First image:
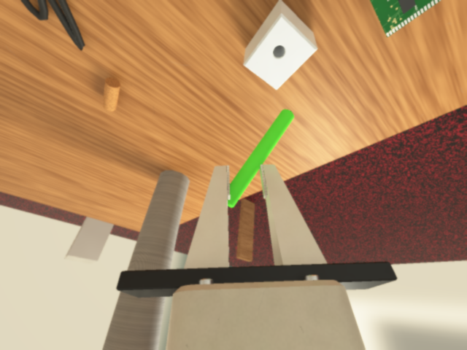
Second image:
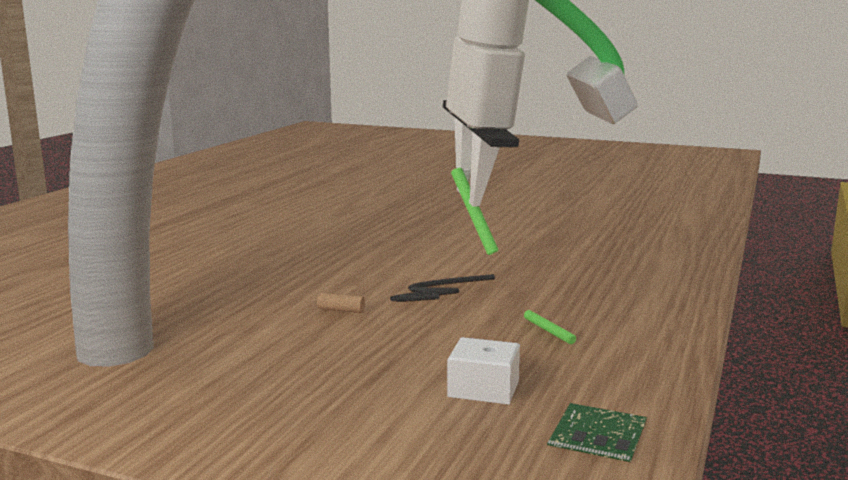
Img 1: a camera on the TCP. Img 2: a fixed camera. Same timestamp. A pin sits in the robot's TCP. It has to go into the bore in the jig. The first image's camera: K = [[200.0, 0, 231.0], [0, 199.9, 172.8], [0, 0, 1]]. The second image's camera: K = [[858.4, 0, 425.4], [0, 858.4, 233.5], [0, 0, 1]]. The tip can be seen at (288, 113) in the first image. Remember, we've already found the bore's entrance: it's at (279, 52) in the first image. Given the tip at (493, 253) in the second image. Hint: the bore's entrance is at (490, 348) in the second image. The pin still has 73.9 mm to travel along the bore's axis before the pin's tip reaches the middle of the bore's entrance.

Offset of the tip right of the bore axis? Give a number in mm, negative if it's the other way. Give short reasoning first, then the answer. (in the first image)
Tip at (288, 113), bore at (279, 52)
Gap along the axis ≈ 73.9 mm
Pushed straight in, it lands at (283, 52)
Its miss has a component of 4.5 px right
Scale that way ≈ 1.32 px/mm
Offset = 4.5 / 1.32 = 3.4 mm
Answer: 3.4

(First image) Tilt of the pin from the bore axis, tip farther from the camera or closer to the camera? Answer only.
Closer

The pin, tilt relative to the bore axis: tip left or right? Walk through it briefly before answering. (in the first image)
Tip at (288, 113)
50 mm back along its center line: (241, 181)
If it were straight, that would be at (294, 185)
The difference has a component of 53.9 px left
At about 2.03 px/mm, that's 53.9 / 2.03 = 26.6 mm
Its rear end leans asin(26.6 / 50) = 32° that way, so its tip points right
Answer: Right
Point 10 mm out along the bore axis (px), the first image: (279, 58)
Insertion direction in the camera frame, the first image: [0.11, -0.82, 0.56]
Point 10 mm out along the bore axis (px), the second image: (490, 336)
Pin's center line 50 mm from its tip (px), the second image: (464, 188)
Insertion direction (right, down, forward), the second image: [0.00, 0.96, 0.28]
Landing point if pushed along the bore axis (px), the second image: (491, 350)

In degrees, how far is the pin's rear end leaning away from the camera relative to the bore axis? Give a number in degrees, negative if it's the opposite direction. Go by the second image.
22

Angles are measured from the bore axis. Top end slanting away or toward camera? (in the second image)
away
